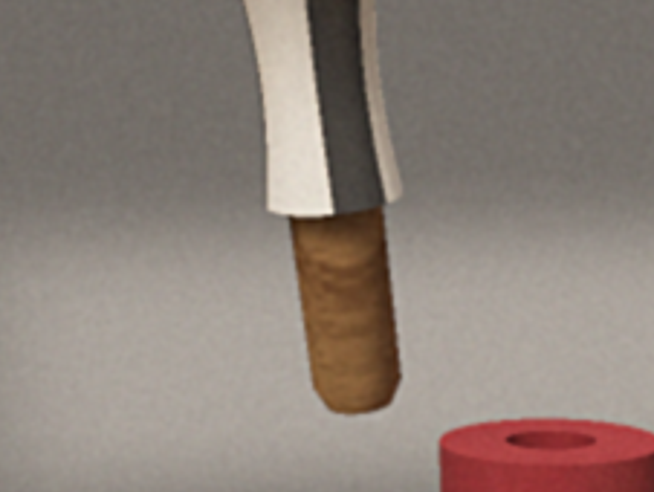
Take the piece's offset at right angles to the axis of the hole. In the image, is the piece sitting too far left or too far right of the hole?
Left

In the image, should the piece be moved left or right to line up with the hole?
Right

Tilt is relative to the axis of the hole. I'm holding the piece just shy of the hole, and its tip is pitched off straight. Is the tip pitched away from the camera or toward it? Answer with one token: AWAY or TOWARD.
AWAY

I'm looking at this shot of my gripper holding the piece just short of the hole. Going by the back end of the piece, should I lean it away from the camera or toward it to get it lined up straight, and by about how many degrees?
Away from the camera, 10°

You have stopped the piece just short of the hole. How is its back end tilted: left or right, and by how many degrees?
Left, 4°
